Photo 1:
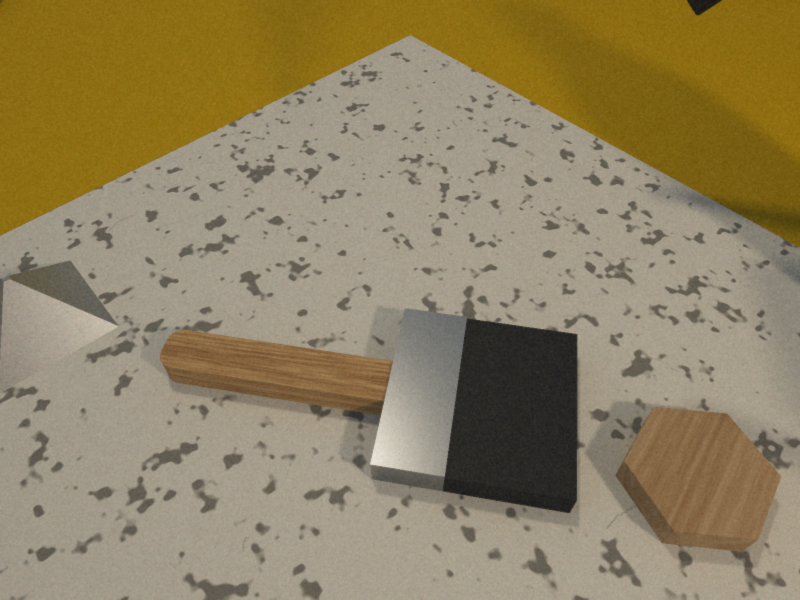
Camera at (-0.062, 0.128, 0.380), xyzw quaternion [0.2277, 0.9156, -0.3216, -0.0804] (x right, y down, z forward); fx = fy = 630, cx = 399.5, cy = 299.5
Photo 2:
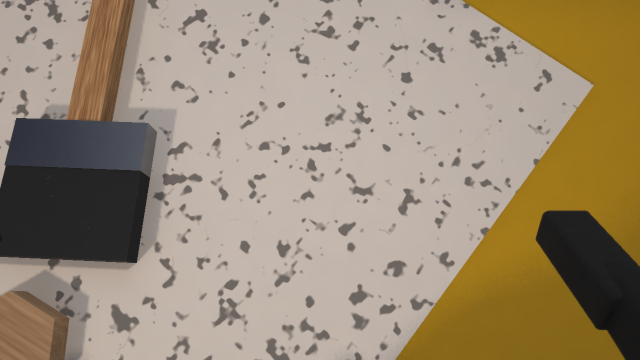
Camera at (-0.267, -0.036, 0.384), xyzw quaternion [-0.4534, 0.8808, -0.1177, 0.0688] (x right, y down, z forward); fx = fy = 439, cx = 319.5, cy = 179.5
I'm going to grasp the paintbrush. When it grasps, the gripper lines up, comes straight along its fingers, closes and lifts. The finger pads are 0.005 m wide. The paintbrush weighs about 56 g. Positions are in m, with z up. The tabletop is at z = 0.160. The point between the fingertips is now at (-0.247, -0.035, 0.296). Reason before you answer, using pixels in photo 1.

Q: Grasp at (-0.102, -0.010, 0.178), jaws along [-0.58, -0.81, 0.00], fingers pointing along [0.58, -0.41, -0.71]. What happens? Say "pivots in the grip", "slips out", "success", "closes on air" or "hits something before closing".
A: Open fingertips: (290, 475) and (349, 242)
Their height above the table: 0.018 m
Way in: clear.
Between the pads: nothing. They close 0.006 m to the side of it.
Answer: closes on air
